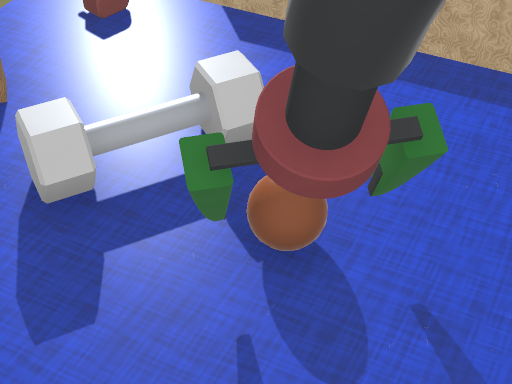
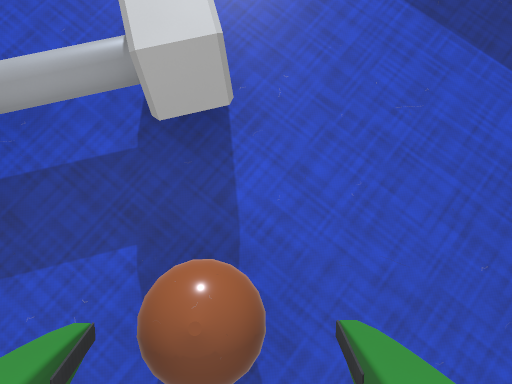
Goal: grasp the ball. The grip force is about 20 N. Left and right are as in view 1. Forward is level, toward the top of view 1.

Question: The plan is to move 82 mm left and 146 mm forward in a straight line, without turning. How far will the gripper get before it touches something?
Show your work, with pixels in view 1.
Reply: Path of the gripper's tip: (297, 202) to (189, 84)
Height above the table: 35 mm to 35 mm
After 109 mm, a finger hits the dumbbell at (145, 125).
Answer: About 109 mm
